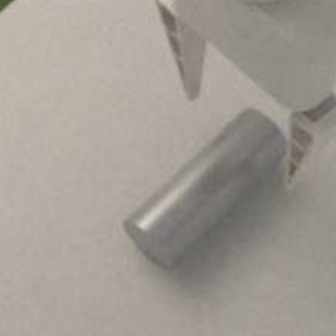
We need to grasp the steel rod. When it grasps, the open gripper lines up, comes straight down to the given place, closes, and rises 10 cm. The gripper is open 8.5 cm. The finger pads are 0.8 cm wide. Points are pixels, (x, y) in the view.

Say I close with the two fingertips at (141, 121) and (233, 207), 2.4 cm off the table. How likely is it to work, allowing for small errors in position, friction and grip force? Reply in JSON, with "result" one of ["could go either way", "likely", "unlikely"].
{"result": "could go either way"}
